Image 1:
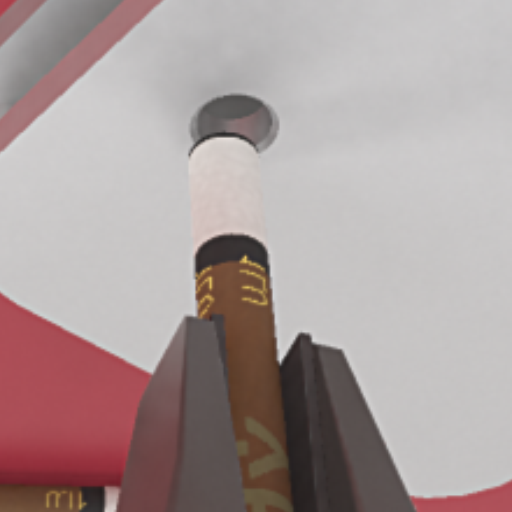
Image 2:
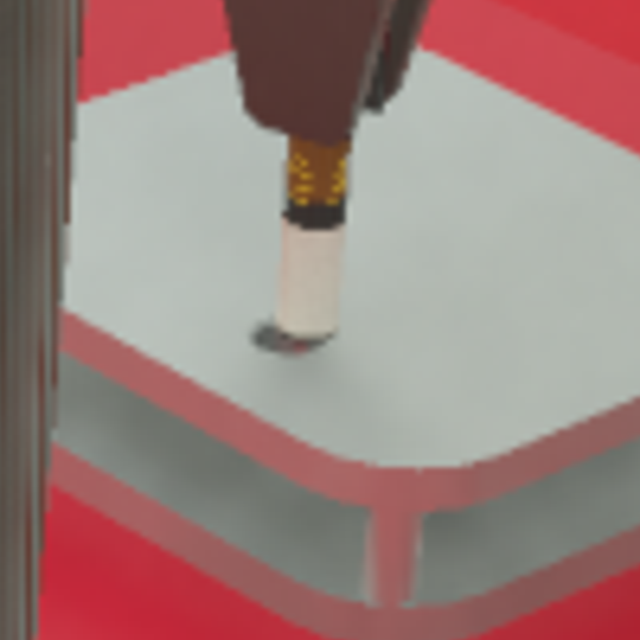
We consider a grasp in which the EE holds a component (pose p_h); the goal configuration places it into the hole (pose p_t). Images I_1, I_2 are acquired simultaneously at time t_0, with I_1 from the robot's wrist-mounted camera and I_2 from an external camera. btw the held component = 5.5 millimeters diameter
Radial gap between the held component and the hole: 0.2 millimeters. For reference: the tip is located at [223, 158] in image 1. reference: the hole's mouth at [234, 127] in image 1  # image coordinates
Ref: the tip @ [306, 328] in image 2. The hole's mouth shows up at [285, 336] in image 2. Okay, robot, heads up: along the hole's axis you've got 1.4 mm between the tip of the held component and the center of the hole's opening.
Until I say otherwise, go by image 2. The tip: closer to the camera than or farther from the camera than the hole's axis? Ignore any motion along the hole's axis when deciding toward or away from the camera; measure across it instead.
closer
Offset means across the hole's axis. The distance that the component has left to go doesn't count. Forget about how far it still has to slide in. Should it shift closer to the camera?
No
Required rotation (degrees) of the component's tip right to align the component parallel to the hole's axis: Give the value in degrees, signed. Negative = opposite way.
0
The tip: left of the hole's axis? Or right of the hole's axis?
right
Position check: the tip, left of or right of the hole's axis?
right
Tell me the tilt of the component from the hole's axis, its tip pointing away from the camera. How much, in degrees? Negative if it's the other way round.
0
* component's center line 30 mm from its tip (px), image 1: [246, 465]
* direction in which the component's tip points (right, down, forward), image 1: [-0.07, -0.72, 0.69]
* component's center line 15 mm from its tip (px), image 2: [317, 176]
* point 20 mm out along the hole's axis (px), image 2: [300, 132]
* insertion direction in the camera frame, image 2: [-0.10, 0.83, 0.55]
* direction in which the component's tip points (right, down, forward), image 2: [-0.09, 0.83, 0.55]
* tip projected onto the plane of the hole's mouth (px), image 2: [305, 342]
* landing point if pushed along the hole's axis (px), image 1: [222, 145]
